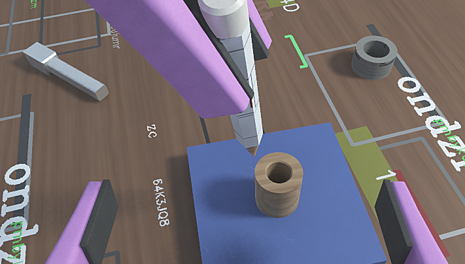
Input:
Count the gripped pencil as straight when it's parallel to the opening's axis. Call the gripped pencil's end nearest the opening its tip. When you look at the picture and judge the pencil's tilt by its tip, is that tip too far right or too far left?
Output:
The tip is too far right.

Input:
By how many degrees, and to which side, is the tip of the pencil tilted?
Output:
3° to the right

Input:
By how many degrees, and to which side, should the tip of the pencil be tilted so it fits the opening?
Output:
3° to the left

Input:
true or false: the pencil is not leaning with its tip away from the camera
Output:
false

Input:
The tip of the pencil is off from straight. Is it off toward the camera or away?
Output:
away

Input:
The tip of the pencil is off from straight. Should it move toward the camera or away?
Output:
toward

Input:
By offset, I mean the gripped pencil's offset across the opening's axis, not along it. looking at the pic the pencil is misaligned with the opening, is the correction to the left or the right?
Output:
to the right

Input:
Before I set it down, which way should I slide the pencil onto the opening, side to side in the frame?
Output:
Right

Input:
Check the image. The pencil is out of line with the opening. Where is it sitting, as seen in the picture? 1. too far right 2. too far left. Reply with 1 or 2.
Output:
2

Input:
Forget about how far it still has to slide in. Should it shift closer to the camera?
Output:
Yes

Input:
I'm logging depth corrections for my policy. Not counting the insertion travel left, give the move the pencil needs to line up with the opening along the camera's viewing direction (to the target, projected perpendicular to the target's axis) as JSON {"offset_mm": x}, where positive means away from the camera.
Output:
{"offset_mm": -3.2}

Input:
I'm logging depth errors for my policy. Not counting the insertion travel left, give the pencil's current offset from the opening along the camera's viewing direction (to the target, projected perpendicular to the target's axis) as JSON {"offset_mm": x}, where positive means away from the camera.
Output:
{"offset_mm": 3.2}
